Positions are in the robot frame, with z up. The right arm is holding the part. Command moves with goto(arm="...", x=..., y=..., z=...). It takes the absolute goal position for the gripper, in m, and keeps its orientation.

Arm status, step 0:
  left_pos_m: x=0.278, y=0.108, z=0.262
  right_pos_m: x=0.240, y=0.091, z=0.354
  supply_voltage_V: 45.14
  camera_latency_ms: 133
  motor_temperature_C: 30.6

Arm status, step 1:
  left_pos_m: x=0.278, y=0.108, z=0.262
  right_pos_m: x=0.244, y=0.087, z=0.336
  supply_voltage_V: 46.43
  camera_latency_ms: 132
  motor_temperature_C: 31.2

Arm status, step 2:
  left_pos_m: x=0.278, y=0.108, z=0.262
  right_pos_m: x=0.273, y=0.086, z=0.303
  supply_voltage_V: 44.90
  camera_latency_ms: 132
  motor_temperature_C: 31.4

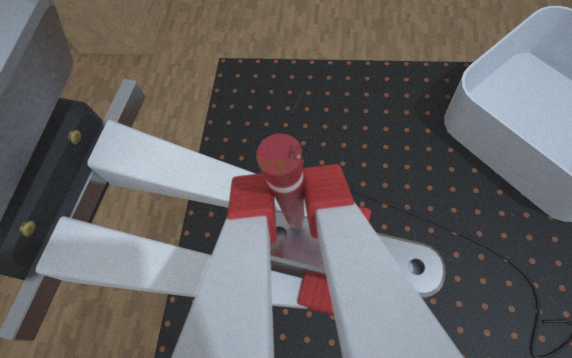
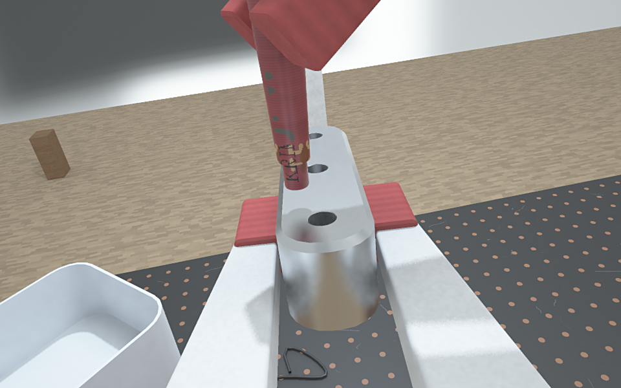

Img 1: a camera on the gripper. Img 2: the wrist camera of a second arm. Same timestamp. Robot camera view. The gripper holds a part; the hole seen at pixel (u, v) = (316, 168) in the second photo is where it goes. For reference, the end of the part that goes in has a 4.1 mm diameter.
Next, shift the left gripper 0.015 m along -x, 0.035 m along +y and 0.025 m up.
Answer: goto(arm="left", x=0.263, y=0.143, z=0.287)
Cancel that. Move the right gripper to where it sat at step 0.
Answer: goto(arm="right", x=0.240, y=0.091, z=0.354)
